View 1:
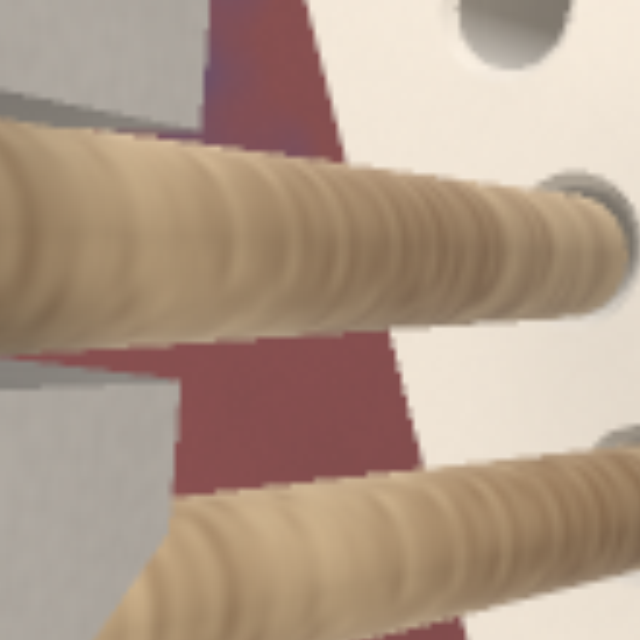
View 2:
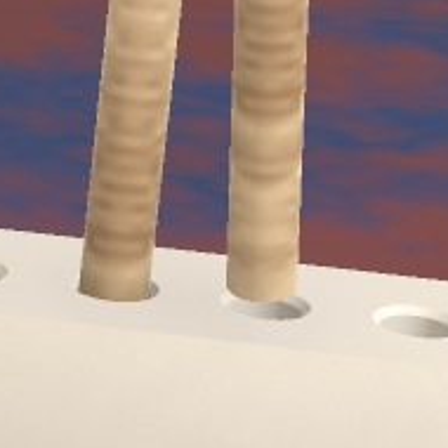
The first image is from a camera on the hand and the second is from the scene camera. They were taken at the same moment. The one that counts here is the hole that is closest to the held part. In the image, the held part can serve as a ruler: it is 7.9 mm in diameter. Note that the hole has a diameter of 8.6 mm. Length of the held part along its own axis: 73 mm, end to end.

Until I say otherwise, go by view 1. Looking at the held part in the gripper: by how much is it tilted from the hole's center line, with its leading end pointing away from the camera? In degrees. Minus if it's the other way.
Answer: 10

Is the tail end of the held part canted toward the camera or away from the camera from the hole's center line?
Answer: toward

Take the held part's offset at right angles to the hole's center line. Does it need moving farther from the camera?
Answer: Yes.

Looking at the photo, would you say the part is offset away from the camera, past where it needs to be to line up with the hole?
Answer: No

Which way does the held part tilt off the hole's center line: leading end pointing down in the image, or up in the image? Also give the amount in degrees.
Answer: 1 degree up
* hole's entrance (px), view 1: [572, 250]
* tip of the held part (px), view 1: [567, 256]
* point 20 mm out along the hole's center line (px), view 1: [403, 235]
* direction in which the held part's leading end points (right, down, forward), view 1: [0.25, -0.01, 0.97]
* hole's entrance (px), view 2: [265, 303]
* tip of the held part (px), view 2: [261, 285]
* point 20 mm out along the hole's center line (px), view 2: [286, 135]
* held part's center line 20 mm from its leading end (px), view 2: [267, 125]
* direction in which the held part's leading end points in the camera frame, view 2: [0.00, 0.89, 0.46]
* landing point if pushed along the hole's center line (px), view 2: [259, 305]
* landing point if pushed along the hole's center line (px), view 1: [585, 257]

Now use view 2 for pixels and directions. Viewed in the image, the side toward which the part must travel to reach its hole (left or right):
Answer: Right

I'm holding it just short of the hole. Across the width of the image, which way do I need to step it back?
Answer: To the right.
